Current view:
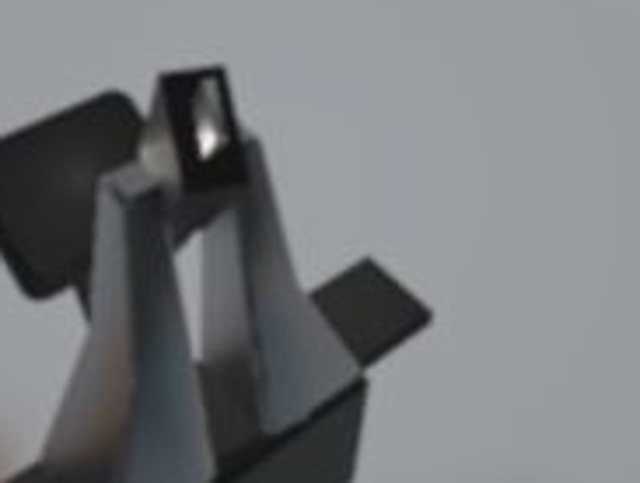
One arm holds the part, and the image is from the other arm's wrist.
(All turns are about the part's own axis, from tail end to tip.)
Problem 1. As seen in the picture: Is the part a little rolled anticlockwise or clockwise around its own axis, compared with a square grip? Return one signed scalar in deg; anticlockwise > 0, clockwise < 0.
-18
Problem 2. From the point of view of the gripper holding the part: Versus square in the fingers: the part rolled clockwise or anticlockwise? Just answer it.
Anticlockwise
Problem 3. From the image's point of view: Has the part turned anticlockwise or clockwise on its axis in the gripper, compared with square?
Clockwise
